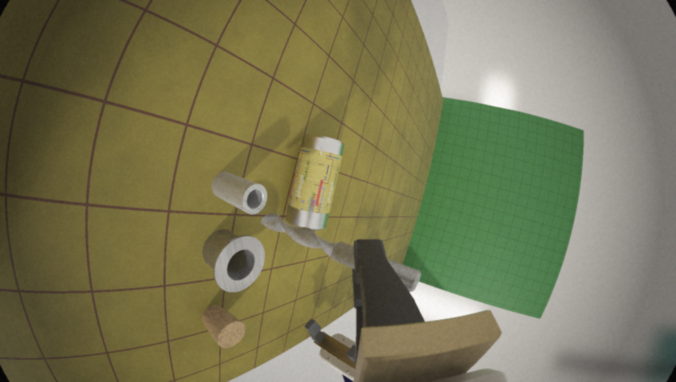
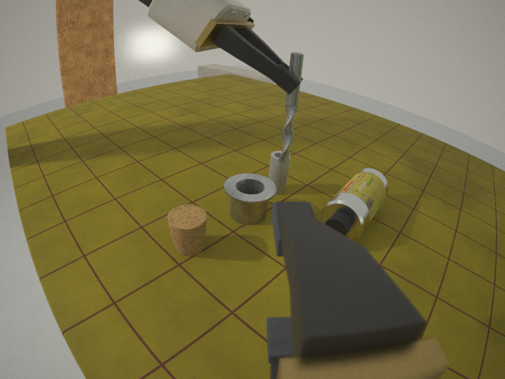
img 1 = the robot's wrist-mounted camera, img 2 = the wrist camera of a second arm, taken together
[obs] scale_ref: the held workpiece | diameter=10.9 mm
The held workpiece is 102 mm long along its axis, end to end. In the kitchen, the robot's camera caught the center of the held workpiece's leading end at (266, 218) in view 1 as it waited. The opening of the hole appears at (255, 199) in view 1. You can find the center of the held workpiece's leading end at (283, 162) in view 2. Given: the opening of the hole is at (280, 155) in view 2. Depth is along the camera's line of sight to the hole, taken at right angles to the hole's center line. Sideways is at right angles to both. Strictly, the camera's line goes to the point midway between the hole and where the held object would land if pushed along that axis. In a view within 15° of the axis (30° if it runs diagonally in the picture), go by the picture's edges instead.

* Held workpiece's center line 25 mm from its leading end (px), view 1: (293, 231)
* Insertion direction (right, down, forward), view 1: [-0.83, -0.24, 0.51]
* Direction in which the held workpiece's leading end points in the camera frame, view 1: [-0.83, -0.24, 0.51]
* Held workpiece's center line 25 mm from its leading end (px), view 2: (287, 137)
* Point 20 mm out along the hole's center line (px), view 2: (283, 136)
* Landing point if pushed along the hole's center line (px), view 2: (283, 163)
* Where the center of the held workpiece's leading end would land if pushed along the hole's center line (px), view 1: (265, 217)
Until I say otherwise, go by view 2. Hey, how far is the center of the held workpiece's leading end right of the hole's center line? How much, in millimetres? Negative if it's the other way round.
4
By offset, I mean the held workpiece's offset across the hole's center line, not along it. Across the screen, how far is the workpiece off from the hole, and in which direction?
4 mm to the right
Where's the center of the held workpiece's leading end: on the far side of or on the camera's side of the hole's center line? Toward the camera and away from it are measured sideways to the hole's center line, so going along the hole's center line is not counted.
Camera's side
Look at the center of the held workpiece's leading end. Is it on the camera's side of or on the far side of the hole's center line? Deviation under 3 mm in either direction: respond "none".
Camera's side
